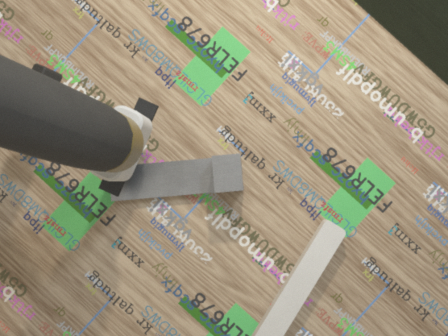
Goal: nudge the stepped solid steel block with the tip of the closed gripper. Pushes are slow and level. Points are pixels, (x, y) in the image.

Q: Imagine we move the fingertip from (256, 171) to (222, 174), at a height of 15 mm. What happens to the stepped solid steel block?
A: It slides along with almost no turn.
